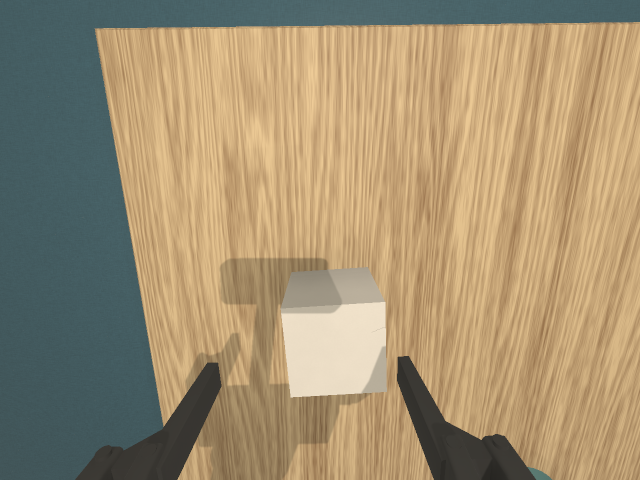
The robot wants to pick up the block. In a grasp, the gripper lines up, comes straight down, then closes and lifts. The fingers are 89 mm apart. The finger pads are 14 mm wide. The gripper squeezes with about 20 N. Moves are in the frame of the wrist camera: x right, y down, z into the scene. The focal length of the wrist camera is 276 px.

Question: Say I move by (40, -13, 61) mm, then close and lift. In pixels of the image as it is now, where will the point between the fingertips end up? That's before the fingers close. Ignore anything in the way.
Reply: (366, 313)

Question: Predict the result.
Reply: A finger hits the block on the way in.

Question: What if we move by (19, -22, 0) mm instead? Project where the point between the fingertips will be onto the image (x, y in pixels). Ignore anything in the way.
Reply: (346, 328)

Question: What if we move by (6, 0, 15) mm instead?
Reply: (320, 358)

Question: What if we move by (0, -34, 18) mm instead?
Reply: (309, 296)

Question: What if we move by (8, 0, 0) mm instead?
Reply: (324, 371)

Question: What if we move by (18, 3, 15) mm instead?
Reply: (342, 364)

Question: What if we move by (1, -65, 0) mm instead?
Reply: (309, 241)

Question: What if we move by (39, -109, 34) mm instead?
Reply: (372, 170)
